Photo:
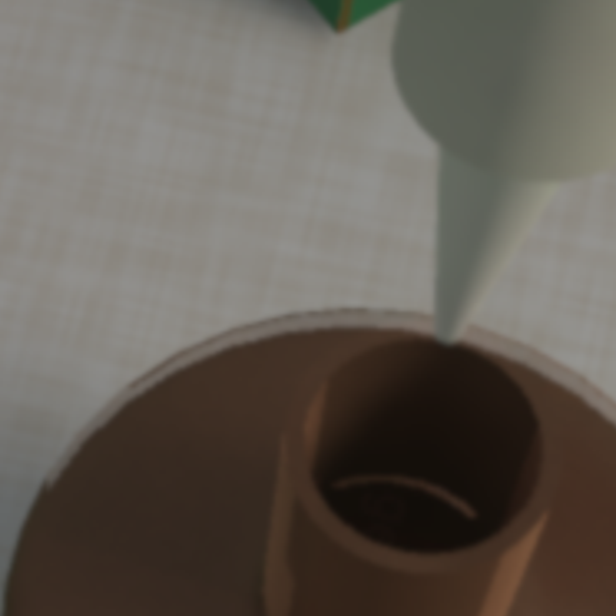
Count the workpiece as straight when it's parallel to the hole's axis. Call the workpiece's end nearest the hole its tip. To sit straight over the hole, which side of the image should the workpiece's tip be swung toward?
Right
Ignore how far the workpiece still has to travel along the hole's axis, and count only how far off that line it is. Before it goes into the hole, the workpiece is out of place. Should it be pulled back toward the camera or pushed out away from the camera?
Pulled back
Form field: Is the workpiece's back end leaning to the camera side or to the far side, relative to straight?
The back end leans 4° to the far side.
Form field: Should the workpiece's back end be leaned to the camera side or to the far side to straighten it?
The back end should be leaned 4° to the camera side.
